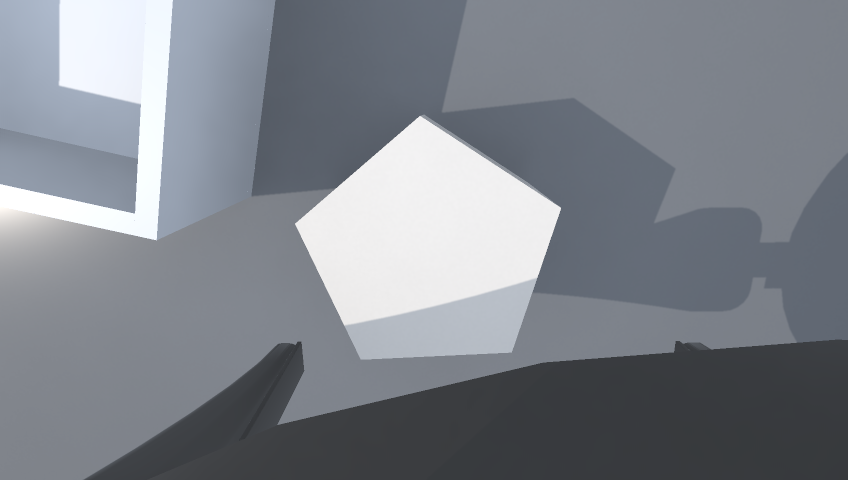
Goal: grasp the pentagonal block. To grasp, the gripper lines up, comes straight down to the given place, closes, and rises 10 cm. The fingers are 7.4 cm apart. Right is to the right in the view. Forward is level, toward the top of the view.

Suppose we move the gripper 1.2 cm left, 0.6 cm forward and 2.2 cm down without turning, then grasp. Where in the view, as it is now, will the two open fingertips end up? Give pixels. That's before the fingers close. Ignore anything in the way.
[279, 288] and [582, 286]

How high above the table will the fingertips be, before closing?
1.5 cm

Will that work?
Yes.

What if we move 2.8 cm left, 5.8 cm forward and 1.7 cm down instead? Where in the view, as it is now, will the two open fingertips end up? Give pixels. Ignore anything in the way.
[170, 60] and [532, 54]

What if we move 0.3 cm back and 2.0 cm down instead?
[326, 325] and [630, 325]
